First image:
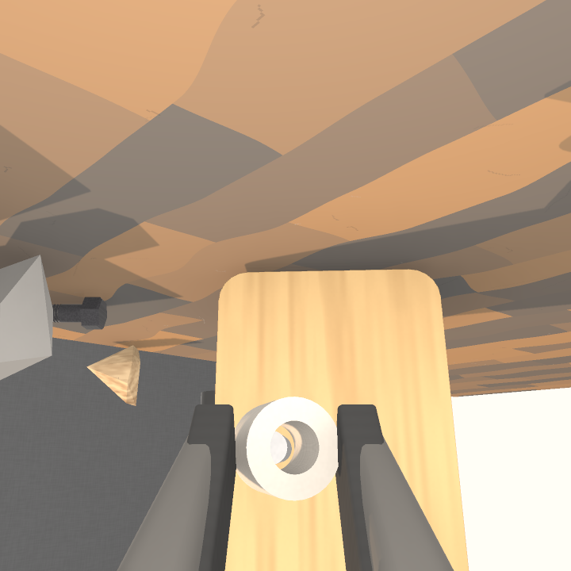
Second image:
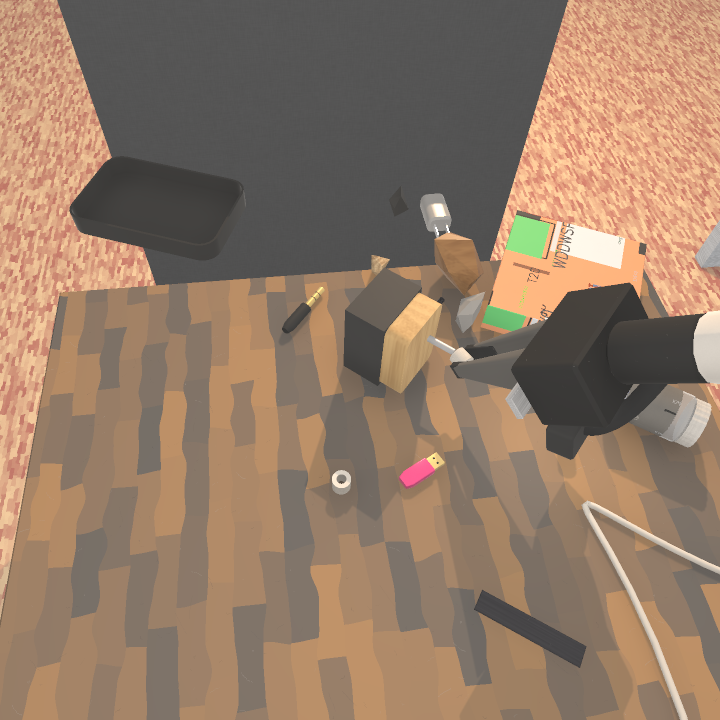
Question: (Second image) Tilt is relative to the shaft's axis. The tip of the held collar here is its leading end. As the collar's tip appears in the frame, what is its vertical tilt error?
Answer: Tip tilted up

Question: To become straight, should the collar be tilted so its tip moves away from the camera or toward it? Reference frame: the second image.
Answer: It should be tilted so its tip moves toward the camera.

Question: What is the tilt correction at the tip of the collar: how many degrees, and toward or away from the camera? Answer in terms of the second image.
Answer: 11.8° toward the camera

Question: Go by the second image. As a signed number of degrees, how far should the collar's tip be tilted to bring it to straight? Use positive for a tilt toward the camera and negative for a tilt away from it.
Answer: +11.8°
